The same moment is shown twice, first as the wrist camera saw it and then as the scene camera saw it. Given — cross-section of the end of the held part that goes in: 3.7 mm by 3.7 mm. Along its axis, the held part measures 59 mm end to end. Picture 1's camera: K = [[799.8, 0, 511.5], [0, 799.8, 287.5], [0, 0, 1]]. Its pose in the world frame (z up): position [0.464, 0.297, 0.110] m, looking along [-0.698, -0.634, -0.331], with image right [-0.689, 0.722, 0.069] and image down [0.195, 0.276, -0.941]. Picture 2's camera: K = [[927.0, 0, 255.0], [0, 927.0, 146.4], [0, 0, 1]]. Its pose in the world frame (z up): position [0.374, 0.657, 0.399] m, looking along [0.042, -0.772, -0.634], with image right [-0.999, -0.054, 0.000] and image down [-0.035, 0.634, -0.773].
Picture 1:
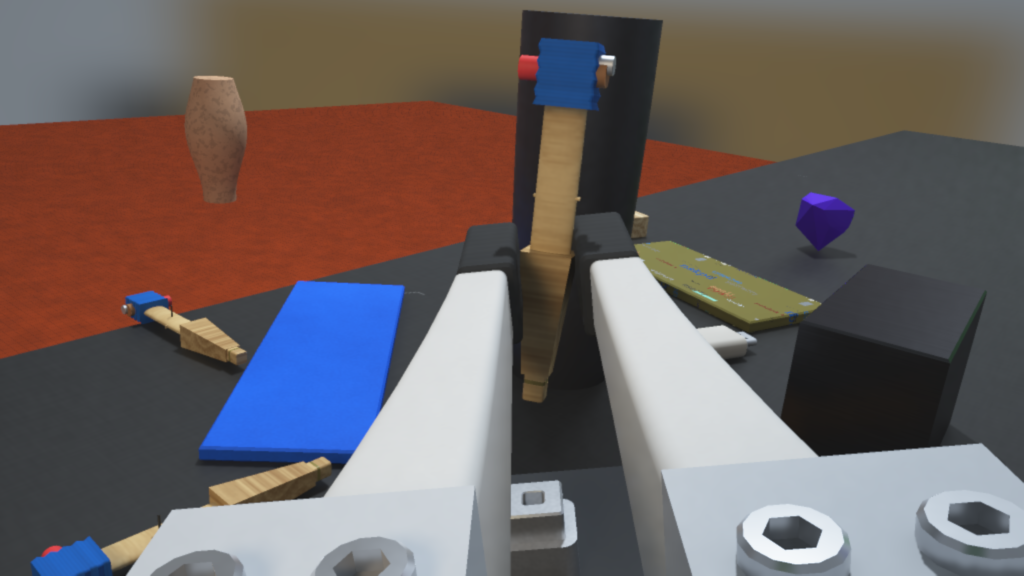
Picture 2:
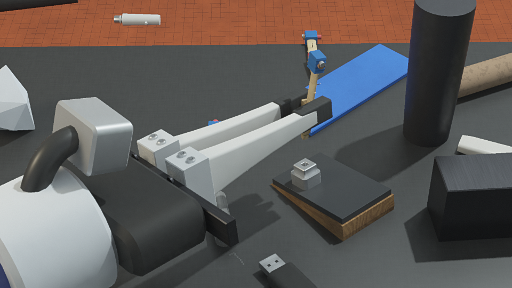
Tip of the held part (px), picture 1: (534, 397)
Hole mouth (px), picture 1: (533, 497)
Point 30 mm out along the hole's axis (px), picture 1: (516, 346)
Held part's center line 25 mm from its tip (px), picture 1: (549, 256)
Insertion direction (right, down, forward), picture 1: [0.10, 0.94, 0.33]
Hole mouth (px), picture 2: (304, 164)
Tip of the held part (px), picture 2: (304, 137)
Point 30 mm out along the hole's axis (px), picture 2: (300, 122)
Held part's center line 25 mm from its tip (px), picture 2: (309, 103)
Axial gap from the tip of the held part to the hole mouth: 20.0 mm
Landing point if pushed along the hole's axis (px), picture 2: (307, 165)
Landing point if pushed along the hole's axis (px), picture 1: (544, 496)
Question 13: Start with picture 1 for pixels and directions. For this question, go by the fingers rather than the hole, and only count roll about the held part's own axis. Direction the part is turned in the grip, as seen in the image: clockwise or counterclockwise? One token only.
clockwise
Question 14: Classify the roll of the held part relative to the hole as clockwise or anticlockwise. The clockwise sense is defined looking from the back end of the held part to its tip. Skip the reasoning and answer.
Clockwise
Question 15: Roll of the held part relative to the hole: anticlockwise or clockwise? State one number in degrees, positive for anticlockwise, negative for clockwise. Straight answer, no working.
-14
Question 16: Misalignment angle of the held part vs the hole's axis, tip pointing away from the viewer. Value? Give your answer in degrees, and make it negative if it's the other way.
-6
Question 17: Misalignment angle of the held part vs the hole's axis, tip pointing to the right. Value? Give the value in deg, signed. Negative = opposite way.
-12
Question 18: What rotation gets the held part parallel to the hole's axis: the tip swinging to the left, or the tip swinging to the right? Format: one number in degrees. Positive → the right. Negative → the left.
+12
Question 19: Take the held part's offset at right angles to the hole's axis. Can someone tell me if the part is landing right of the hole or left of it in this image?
It's landing right of it.
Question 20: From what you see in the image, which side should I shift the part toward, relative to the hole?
The left
